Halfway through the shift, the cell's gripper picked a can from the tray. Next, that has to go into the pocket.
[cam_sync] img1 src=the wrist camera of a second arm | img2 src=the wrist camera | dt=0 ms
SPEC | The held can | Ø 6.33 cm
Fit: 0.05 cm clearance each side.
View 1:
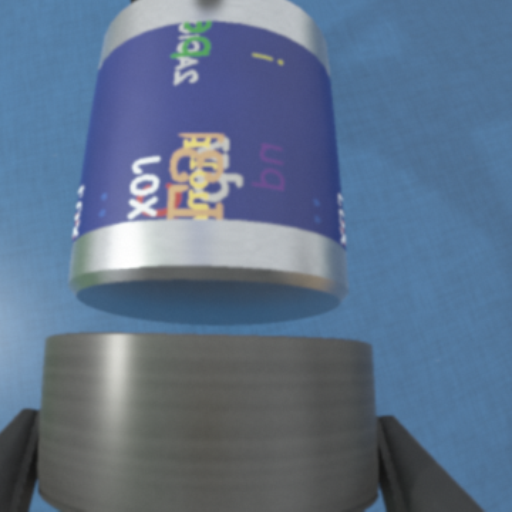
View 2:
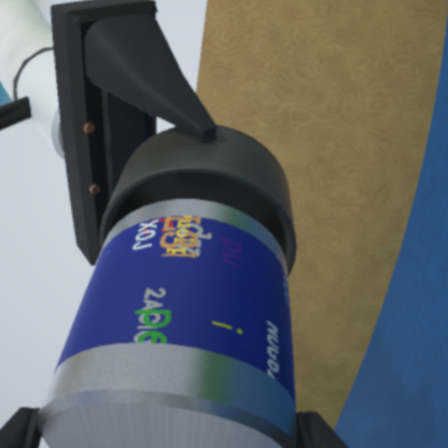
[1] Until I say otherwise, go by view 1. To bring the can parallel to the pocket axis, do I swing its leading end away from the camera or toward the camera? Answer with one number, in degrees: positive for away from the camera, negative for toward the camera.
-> 0
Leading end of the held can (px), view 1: (208, 307)
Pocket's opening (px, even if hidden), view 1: (208, 352)
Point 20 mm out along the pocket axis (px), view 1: (210, 267)
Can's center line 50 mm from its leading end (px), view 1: (212, 116)
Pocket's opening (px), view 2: (196, 253)
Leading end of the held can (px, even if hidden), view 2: (193, 272)
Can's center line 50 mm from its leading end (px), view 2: (173, 397)
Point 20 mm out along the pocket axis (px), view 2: (190, 292)
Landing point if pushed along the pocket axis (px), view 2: (196, 252)
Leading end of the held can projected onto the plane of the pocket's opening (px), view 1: (207, 352)
